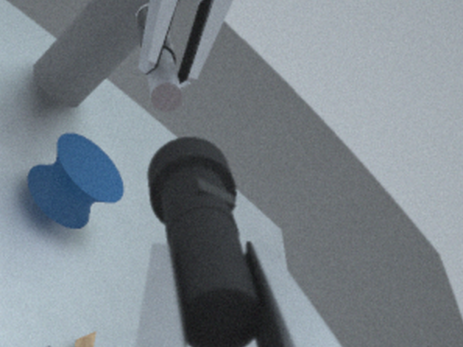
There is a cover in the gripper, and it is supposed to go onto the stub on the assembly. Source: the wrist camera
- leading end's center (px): (188, 174)
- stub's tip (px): (166, 97)
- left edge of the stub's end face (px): (151, 100)
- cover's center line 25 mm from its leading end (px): (198, 218)
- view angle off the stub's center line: 21.1 deg
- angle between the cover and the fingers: 0.0 deg
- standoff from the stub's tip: 0.0600 m
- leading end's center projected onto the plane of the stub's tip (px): (171, 94)
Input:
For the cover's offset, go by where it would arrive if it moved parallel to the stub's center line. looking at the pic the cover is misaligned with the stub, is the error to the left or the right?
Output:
to the right
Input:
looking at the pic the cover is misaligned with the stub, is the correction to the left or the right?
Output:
to the left
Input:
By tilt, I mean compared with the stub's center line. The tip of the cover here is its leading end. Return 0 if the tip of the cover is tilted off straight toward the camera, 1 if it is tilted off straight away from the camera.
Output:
1
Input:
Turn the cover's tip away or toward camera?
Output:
toward
